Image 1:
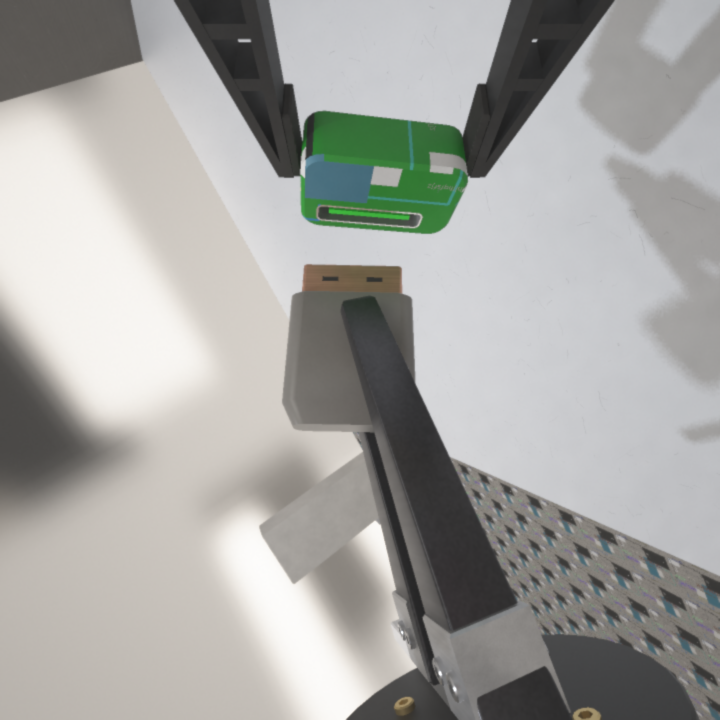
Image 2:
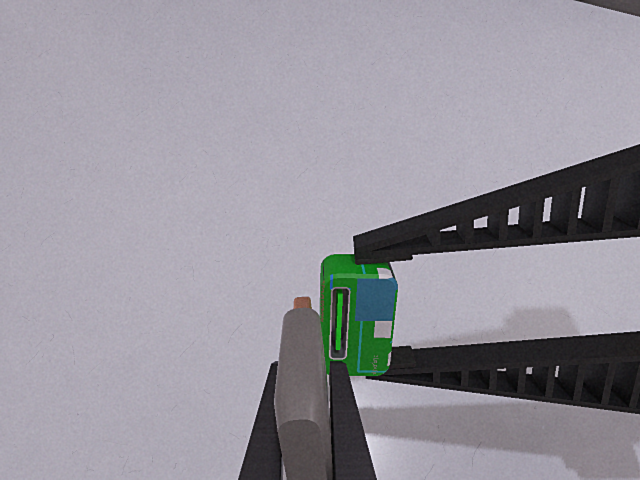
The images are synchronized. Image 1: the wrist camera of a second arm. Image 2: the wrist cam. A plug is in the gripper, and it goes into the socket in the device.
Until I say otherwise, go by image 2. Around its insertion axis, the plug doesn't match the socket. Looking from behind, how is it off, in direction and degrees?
Counter-clockwise by 7°
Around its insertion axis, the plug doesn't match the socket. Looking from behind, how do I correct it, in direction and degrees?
Clockwise by 7°
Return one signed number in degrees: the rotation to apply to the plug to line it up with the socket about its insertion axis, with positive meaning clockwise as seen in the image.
7
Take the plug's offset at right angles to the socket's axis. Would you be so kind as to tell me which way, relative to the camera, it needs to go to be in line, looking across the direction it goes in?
Away from the camera
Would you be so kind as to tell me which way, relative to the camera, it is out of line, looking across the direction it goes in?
Toward the camera
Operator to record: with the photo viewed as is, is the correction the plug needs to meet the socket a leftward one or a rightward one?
Rightward
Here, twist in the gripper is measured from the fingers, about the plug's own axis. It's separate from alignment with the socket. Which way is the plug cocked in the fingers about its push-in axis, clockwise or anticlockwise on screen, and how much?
anticlockwise, 7°
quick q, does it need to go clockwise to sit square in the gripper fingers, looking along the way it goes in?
yes
